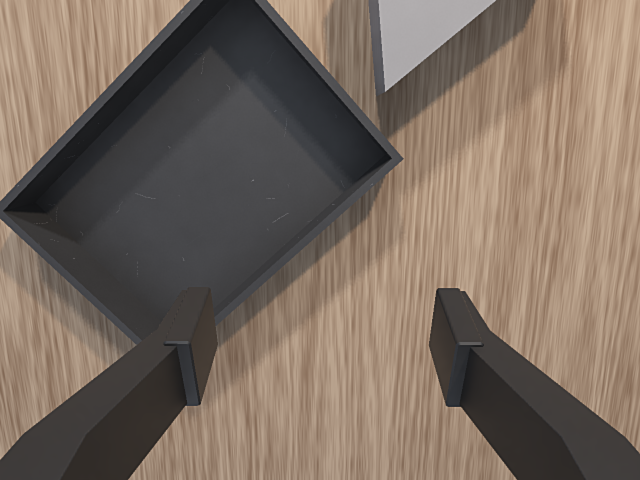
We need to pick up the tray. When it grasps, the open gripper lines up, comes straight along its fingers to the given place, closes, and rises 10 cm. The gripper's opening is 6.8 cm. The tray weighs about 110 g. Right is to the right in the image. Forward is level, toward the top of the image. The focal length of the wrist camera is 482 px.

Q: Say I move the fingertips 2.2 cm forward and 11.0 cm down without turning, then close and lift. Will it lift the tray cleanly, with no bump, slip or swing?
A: Yes.

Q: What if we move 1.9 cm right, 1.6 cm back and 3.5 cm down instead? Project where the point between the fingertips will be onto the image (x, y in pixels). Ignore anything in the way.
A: (372, 321)

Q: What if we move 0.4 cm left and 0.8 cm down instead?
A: (309, 307)

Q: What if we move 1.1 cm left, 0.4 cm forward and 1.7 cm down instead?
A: (292, 288)

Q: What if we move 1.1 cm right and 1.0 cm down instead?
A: (355, 306)
